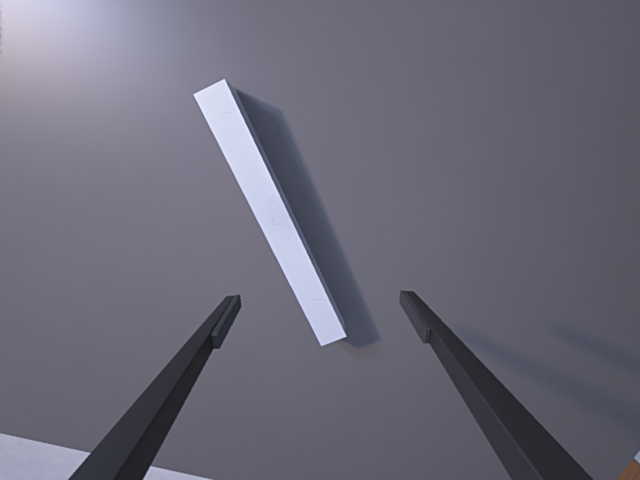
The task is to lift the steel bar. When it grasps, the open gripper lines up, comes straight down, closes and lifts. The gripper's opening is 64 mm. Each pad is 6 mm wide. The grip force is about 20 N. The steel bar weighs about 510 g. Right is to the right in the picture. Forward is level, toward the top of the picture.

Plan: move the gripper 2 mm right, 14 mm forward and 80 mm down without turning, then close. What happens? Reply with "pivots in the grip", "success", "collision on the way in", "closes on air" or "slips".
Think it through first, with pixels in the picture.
Open fingertips: (274, 223) and (370, 220)
Their height above the table: 8 mm
Way in: a finger hits the steel bar at (269, 230).
Answer: collision on the way in

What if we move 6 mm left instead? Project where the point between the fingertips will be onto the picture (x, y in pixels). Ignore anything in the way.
(305, 298)

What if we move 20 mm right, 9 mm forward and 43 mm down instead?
(355, 246)

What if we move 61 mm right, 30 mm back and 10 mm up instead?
(472, 375)

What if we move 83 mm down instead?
(318, 241)

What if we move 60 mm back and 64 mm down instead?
(319, 333)

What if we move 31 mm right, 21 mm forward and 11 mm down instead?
(392, 241)

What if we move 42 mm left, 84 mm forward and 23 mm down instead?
(213, 80)

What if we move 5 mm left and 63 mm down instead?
(311, 250)
